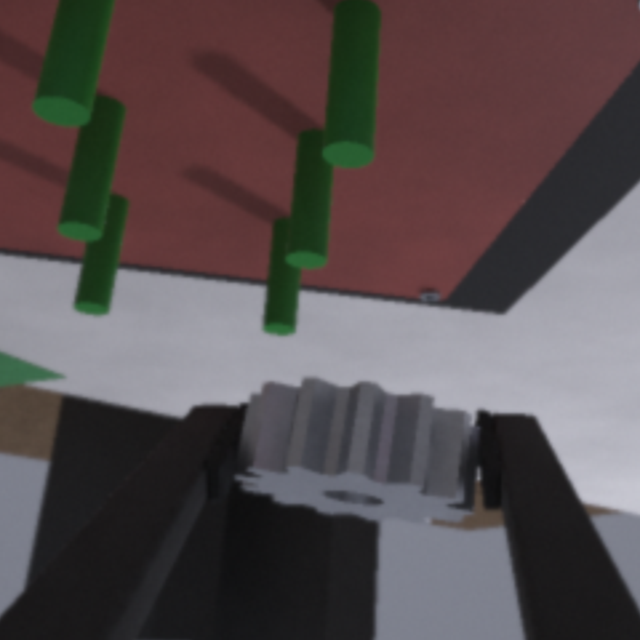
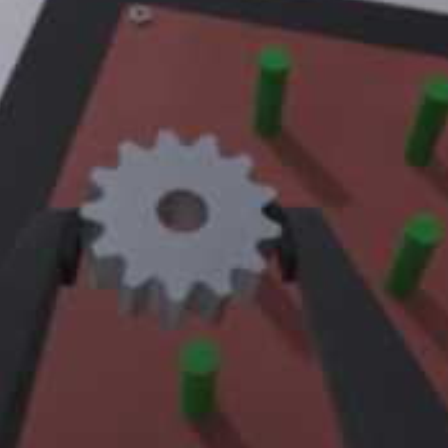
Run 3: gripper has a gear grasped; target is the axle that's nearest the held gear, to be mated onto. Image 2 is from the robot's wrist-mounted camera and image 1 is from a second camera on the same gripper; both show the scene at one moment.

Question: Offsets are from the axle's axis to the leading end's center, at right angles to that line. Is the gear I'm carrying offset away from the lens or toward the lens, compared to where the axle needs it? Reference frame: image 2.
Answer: It's offset away from the lens.
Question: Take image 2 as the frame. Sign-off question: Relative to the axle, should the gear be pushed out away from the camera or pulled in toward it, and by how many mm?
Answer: In toward the camera, 2.5 mm
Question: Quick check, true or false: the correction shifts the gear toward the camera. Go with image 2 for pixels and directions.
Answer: True
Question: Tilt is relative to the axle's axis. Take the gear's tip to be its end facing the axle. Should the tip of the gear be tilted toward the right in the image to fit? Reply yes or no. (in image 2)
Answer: yes
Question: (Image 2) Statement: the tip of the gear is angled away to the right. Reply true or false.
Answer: false
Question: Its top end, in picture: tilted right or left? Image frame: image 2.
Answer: right
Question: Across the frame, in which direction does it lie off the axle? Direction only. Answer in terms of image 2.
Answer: left
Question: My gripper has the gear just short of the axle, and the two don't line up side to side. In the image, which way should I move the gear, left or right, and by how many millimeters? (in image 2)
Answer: Right, 4.3 mm
